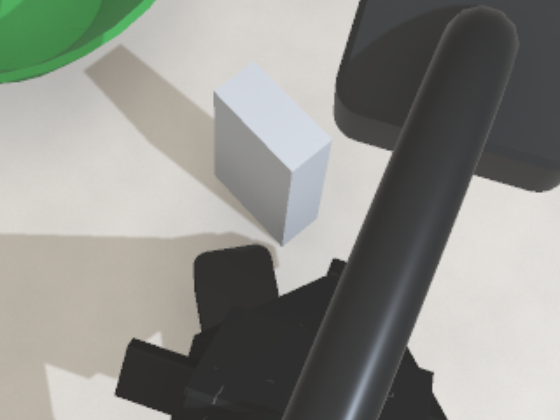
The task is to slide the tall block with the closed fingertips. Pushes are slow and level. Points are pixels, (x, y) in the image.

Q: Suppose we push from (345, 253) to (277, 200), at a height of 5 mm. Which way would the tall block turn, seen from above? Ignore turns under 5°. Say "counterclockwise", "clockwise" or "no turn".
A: no turn
